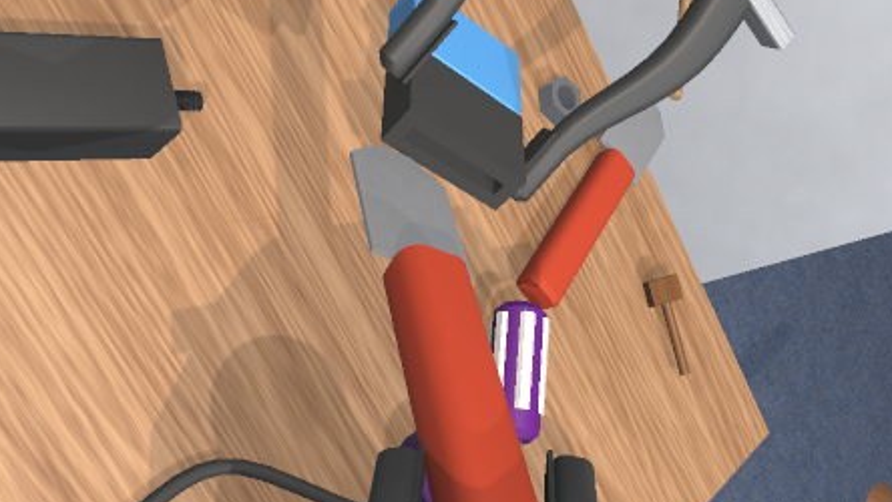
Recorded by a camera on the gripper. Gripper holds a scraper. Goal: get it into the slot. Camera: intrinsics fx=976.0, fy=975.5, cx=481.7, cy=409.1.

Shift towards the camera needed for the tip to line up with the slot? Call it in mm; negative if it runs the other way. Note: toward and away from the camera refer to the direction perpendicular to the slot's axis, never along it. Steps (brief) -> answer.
Tip at (393, 151), slot at (455, 162)
Gap along the axis ≈ 3.0 mm
Pushed straight in, it lands at (393, 143)
Its miss has a component of 16.0 px closer to the camera
Scale that way ≈ 3.15 px/mm
Offset = 16.0 / 3.15 = 5.1 mm
Answer: -5.1

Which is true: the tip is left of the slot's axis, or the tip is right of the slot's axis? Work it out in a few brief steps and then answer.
Tip at (393, 151), slot at (455, 162)
Gap along the axis ≈ 3.0 mm
Pushed straight in, it lands at (393, 143)
Its miss has a component of 61.9 px left
Scale that way ≈ 3.99 px/mm
Offset = 61.9 / 3.99 = 15.5 mm
Answer: left

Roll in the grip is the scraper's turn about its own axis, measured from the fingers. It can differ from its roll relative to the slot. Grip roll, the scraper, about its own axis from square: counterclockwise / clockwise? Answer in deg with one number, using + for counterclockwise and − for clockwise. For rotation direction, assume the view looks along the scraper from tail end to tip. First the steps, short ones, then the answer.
Across its tip, its midline runs from (376, 145) to (409, 158)
Square in the fingers, that would run from (374, 153) to (411, 149)
So it's rolled about 32° clockwise
Answer: -32

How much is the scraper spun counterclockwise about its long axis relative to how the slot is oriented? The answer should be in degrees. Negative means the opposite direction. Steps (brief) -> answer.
Across its tip, its midline runs from (376, 145) to (409, 158)
Matched to the slot, that would run from (378, 143) to (408, 159)
So it's rolled about 6° counterclockwise
Answer: 6

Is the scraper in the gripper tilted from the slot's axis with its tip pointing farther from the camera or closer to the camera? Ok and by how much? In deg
5 deg farther

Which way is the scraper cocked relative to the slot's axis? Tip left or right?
left

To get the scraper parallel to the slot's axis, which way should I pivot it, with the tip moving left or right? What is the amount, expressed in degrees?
11 deg right

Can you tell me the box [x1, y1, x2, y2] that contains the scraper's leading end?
[376, 144, 410, 159]

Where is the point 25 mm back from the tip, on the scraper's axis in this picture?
(410, 216)

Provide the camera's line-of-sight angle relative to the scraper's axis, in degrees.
36

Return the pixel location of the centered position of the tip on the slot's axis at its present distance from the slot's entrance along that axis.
(455, 170)

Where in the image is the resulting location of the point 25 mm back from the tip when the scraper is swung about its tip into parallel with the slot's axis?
(389, 223)
